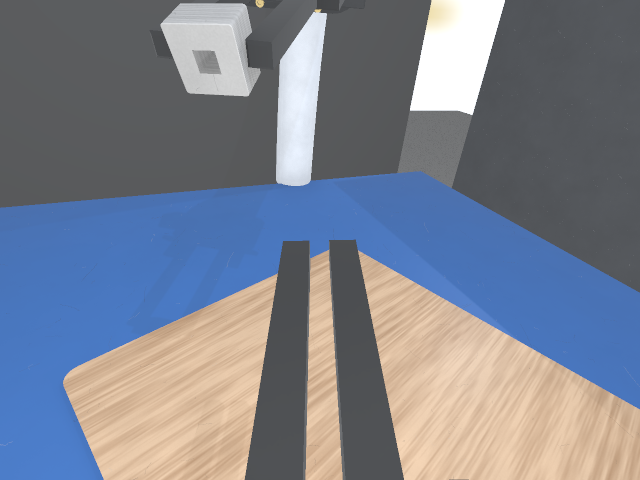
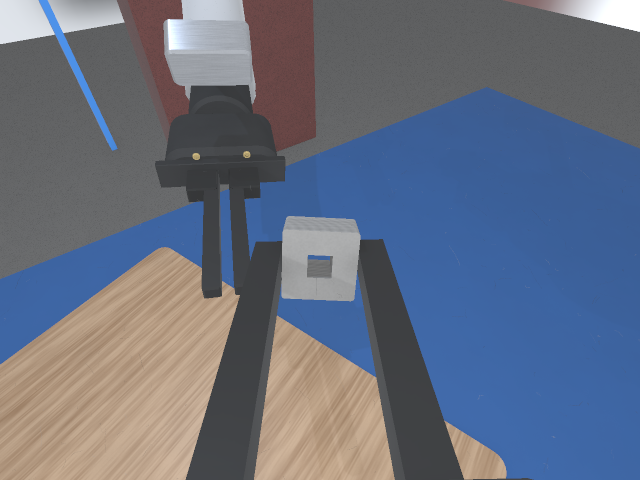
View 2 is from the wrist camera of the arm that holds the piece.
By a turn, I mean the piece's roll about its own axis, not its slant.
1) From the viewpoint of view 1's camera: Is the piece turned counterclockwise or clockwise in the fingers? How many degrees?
counterclockwise, 4 degrees
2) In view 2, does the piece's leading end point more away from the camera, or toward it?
away
